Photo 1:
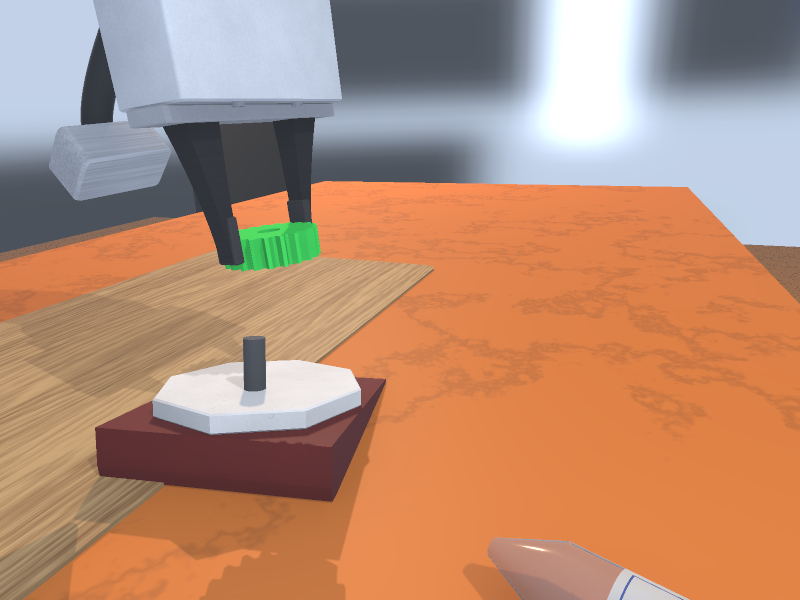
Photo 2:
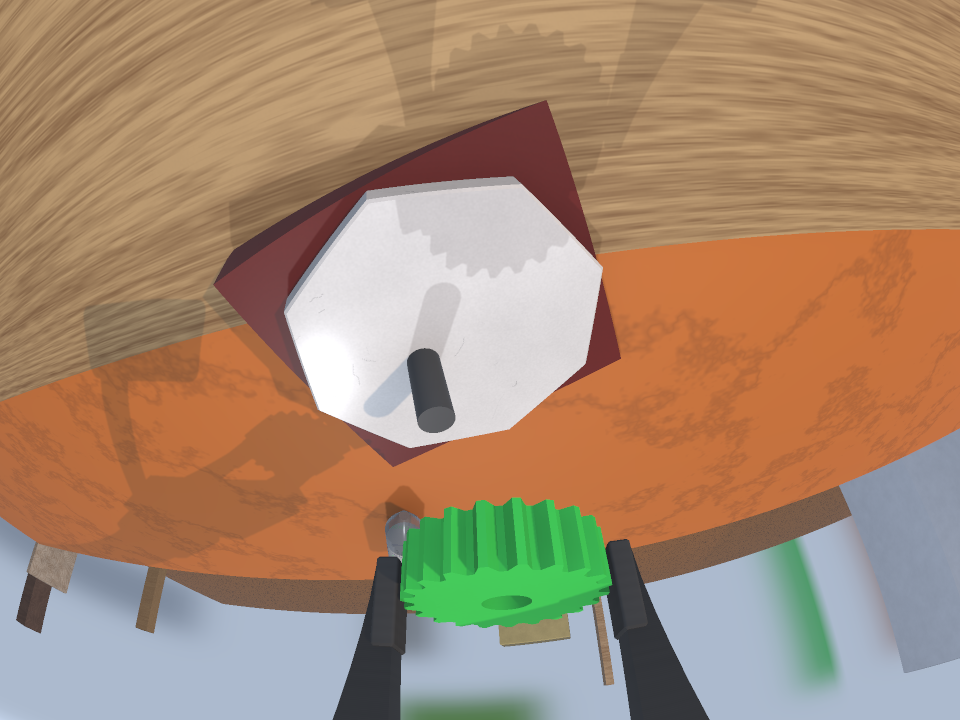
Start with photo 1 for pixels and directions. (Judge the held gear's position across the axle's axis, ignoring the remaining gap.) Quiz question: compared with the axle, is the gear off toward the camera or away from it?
Away from it
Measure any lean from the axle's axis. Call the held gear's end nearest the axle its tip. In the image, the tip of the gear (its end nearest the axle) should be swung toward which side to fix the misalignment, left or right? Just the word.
left
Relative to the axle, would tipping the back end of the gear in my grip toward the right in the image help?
Yes
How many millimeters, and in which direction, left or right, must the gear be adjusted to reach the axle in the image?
8.9 mm, left
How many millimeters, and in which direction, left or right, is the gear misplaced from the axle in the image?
8.9 mm, right
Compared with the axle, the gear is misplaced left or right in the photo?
Right
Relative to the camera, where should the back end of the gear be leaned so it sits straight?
Away from the camera
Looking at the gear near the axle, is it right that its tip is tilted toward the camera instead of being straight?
No
